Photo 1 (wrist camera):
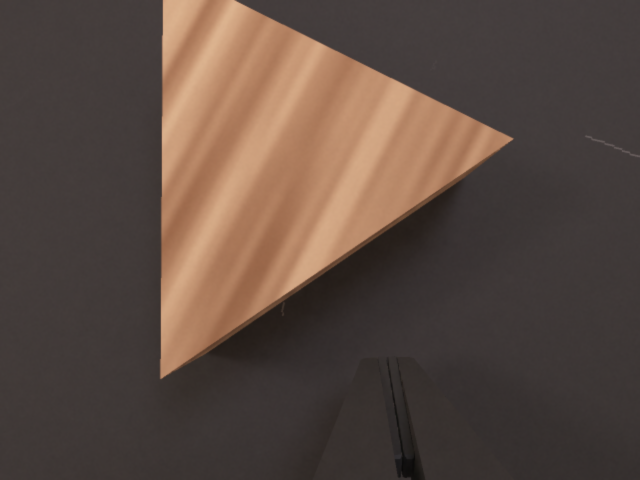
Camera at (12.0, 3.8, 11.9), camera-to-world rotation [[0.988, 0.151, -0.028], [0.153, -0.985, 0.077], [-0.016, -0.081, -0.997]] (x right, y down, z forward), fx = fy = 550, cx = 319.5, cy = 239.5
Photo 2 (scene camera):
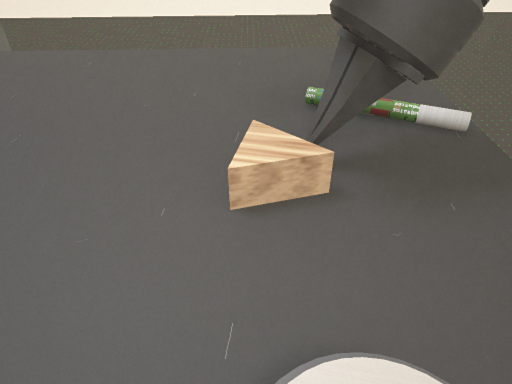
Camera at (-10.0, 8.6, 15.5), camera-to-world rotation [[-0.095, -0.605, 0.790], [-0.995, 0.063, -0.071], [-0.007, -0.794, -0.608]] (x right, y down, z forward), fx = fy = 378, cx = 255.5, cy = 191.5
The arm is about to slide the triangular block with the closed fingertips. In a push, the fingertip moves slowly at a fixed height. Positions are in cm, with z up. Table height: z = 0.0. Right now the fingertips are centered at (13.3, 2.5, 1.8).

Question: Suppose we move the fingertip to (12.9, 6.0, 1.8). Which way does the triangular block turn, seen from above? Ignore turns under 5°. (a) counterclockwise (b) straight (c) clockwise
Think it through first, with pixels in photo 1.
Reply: The push goes from (386, 365) to (394, 173).
In photo 1, it goes mostly up.
The center of mass is at (286, 176).
The push's line passes right of the center of mass.
Pushing up, right of the center of mass, turns it counterclockwise.
Answer: a
